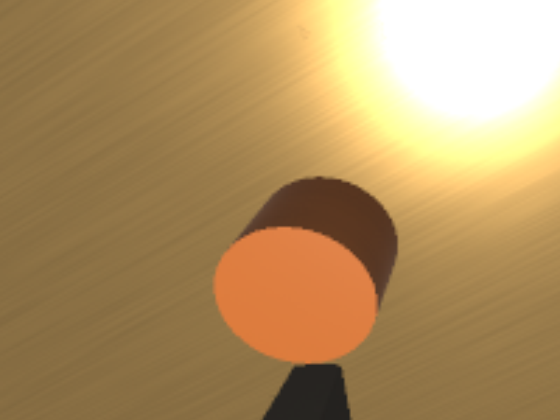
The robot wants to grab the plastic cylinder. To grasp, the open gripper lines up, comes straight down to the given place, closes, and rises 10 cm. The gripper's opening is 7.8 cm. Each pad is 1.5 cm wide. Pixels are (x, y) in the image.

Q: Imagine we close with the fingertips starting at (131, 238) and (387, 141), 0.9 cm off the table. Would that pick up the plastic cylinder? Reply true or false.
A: false
